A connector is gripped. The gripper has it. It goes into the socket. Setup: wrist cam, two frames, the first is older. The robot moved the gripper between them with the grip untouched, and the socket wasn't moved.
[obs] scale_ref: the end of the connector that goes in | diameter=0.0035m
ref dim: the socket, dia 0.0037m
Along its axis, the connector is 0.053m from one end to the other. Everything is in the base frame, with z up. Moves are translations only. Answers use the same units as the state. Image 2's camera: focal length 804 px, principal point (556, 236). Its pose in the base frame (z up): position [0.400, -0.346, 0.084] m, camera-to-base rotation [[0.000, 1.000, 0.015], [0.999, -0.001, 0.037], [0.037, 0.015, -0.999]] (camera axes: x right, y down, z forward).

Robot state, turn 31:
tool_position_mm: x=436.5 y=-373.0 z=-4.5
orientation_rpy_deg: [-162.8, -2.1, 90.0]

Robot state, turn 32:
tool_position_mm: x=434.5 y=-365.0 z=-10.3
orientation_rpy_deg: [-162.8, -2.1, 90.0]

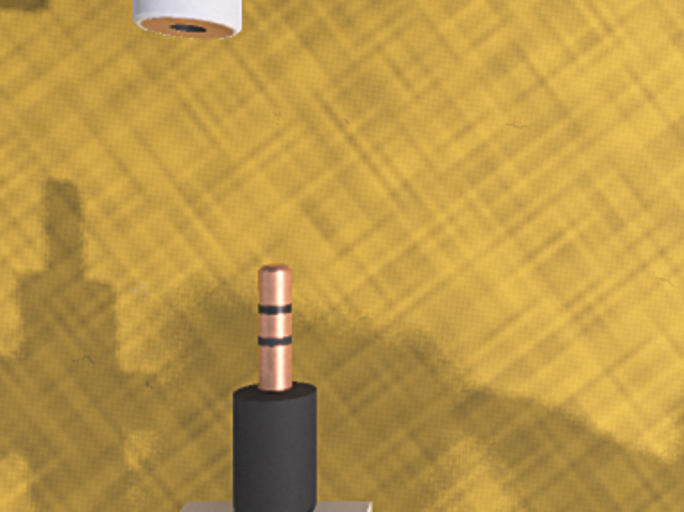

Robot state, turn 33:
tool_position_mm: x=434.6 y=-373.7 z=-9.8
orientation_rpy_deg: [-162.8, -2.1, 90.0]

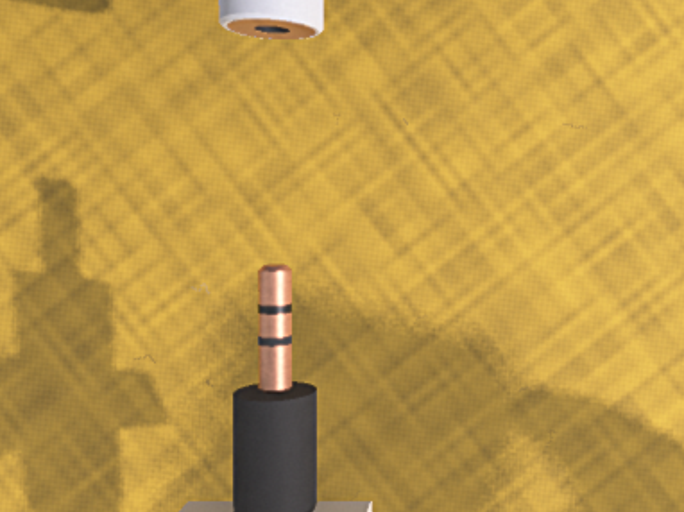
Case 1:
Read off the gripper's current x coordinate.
434.6 mm
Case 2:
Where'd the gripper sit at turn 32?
x=434.5 y=-365.0 z=-10.3
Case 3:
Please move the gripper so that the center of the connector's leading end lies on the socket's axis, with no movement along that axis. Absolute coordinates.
x=434.6 y=-373.7 z=-9.3
